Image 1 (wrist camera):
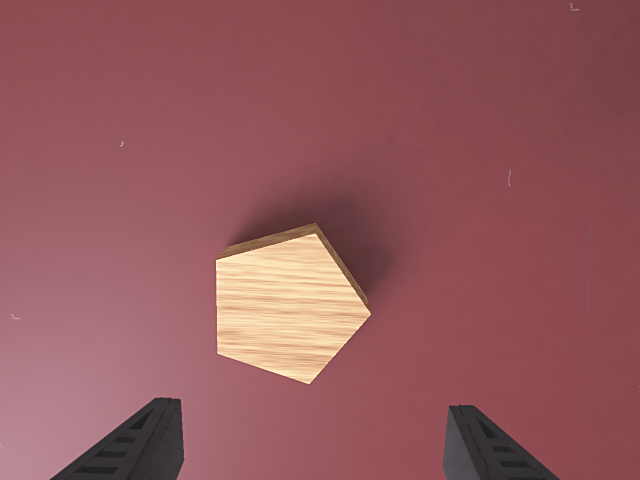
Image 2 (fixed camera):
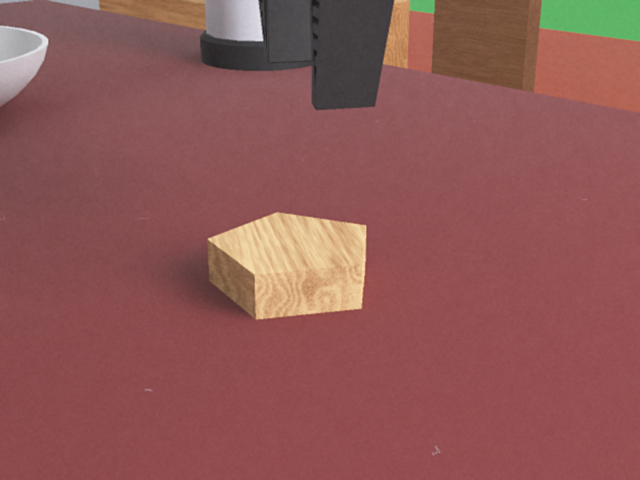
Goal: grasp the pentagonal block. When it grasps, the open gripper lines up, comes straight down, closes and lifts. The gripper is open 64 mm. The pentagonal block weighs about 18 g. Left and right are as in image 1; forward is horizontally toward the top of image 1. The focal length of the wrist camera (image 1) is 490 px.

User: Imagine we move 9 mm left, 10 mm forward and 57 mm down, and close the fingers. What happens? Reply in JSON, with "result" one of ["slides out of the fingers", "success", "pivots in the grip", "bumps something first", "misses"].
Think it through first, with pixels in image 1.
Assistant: Open fingertips: (200, 302) and (382, 306)
Their height above the table: 9 mm
Way in: clear.
The fingers overlap it by 6 mm from their tips.
Width at the pads: 52 mm
Once gripped, the pads press on it head-on.
Weight: about 18 g
Center of mass: (287, 302), 2 mm horizontally from the middle of where it's gripped
The pads can hold that.
Answer: {"result": "success"}

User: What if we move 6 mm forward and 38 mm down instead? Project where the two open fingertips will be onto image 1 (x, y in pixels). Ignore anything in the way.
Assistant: (214, 335) and (417, 340)

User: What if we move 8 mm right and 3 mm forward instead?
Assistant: (213, 419) and (476, 425)
